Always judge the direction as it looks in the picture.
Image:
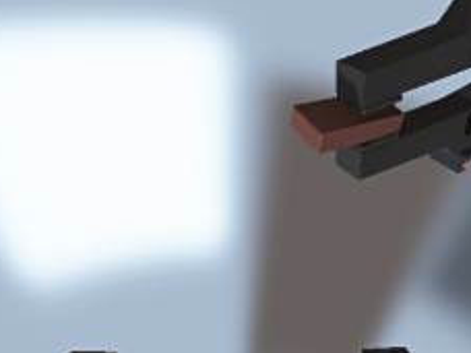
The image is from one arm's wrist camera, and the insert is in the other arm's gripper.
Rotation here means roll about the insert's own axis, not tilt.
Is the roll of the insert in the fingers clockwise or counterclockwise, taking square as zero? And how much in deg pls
clockwise, 12°
